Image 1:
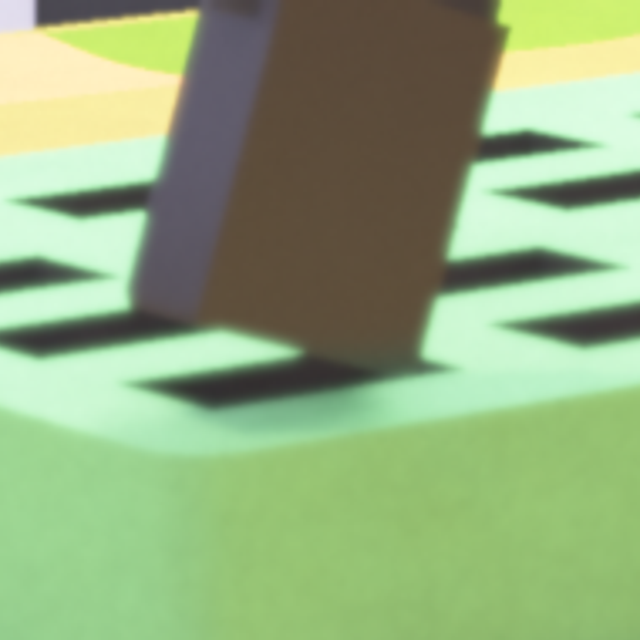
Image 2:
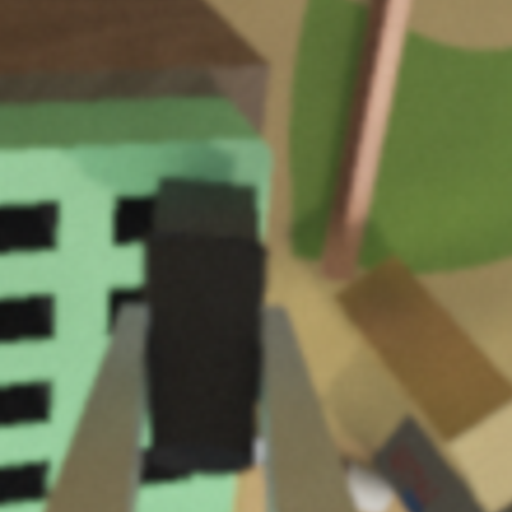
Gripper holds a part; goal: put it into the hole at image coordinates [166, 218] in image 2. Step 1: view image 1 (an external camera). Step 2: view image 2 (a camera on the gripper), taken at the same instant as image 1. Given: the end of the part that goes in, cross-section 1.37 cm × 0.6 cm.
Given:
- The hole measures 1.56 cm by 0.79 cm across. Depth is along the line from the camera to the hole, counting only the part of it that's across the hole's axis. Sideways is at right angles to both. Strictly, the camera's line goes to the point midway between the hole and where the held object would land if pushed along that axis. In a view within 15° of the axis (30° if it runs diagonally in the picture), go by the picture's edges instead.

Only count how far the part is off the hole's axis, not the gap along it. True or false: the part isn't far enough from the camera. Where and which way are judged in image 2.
True
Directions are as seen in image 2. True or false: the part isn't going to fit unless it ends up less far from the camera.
False
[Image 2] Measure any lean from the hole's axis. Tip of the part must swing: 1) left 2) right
1
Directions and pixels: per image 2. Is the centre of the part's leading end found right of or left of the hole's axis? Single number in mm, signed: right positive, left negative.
6.1
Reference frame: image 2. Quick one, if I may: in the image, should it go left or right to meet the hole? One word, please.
left
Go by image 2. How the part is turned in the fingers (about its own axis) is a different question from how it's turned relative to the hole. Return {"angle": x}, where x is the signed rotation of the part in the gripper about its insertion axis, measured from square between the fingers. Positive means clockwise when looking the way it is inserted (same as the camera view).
{"angle": 5}
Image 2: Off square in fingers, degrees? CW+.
+5°
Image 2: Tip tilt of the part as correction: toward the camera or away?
As correction, the tip should be tilted 11° toward the camera.
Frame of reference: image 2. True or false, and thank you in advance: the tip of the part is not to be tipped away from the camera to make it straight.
True
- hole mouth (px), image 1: (292, 376)
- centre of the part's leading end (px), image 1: (269, 342)
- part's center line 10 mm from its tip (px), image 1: (324, 138)
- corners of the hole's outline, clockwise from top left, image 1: (115, 383), (368, 342), (467, 369), (212, 411)
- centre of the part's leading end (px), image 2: (205, 198)
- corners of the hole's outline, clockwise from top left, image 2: (113, 196), (221, 189), (216, 239), (110, 247)
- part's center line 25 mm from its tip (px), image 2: (204, 285)
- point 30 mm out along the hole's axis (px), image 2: (235, 328)
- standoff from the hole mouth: 2.9 mm
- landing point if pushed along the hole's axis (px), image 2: (199, 189)
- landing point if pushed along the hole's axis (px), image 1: (269, 403)
